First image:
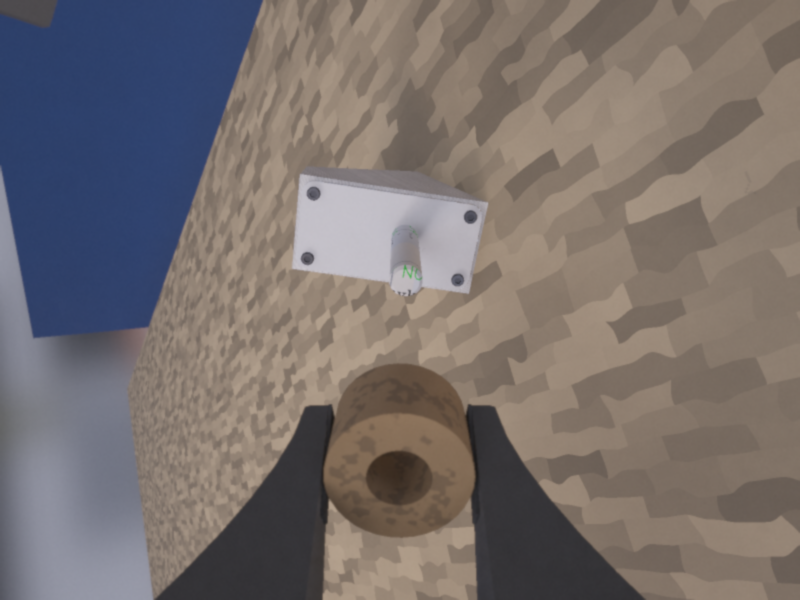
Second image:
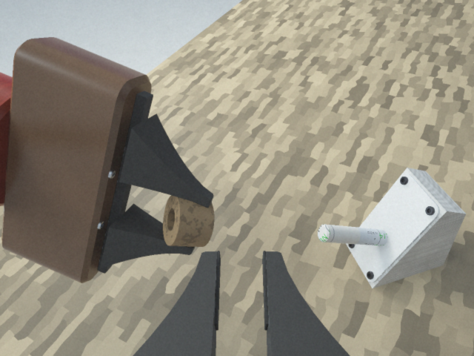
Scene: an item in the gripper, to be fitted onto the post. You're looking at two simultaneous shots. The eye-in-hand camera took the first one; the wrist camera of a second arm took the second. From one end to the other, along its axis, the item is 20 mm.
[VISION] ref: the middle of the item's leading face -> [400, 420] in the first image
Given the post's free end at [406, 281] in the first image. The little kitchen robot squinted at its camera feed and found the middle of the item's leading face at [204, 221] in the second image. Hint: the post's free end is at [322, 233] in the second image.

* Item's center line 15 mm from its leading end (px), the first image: [399, 462]
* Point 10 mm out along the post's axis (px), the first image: [406, 292]
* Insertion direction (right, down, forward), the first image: [0.00, -0.39, 0.92]
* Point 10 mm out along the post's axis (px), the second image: [310, 232]
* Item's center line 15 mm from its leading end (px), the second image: [179, 220]
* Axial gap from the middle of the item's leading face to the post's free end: 87.7 mm
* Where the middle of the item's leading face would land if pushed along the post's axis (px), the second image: [323, 231]
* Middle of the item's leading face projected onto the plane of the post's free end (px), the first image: [400, 280]
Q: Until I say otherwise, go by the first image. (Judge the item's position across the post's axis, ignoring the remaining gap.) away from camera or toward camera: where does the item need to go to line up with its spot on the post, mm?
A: away from camera, 0.7 mm
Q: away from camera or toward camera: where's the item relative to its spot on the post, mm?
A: toward camera, 0.7 mm
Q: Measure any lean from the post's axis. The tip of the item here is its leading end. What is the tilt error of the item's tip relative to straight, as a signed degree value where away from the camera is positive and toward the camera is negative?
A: +1.7°
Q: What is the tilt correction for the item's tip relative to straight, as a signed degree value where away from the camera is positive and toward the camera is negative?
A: -1.7°
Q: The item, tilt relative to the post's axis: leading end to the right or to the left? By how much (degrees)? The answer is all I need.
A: Right, 0.9 deg
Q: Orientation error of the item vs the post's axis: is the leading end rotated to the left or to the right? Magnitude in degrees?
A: Right, 0.9 deg
